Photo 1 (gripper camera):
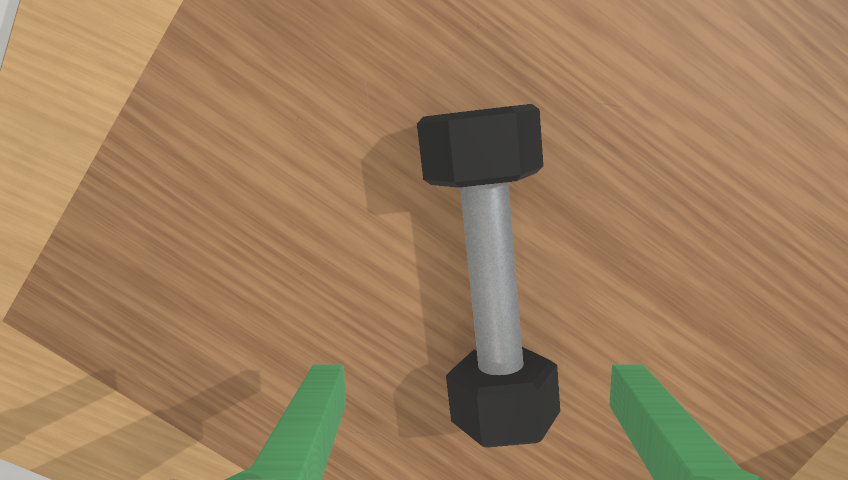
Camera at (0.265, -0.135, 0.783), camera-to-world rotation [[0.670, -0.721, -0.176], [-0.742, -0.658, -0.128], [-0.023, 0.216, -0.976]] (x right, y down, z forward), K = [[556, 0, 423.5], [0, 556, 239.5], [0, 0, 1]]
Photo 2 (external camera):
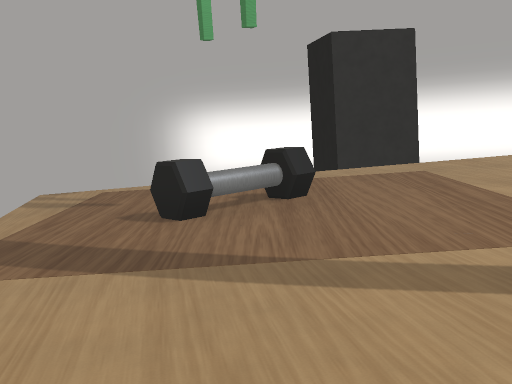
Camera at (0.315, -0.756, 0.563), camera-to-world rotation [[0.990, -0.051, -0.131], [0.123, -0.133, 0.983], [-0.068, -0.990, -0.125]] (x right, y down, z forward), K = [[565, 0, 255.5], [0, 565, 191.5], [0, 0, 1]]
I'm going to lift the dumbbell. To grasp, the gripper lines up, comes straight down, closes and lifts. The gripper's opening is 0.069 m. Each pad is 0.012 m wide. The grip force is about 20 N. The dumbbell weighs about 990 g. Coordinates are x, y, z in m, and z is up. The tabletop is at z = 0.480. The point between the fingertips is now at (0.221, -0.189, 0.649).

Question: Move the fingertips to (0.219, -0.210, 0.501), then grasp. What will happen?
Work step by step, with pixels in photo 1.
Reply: Open fingertips: (418, 281) and (549, 280)
Their height above the table: 0.021 m
Way in: clear.
The fingers overlap it by 0.017 m from their tips.
Width at the pads: 0.024 m
Once gripped, the pads press on it about 5° from head-on.
Weight: about 990 g
Center of mass: (492, 275), 0.005 m horizontally from the middle of where it's gripped
The pads can hold that.
Answer: It's held firmly, and lifts cleanly.

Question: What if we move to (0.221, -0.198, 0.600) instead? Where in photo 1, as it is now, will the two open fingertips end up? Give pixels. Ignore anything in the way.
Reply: (388, 336) and (586, 336)

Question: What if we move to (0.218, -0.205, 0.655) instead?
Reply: (380, 443) and (651, 445)

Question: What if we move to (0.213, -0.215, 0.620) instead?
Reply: (404, 409) and (620, 410)
